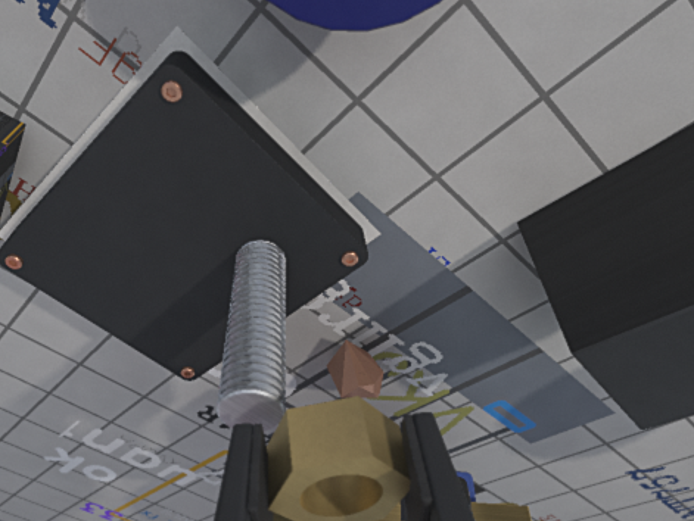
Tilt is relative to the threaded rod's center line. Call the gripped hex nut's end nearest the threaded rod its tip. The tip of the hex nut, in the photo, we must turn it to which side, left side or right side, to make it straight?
right
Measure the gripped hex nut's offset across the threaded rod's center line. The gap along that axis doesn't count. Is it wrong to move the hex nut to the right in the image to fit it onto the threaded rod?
Yes
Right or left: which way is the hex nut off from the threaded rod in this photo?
It's off to the right.
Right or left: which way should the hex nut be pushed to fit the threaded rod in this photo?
It should be pushed to the left.
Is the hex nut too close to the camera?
No.
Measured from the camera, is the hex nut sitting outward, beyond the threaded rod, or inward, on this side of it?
Outward
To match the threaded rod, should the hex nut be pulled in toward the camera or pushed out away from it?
Pulled in
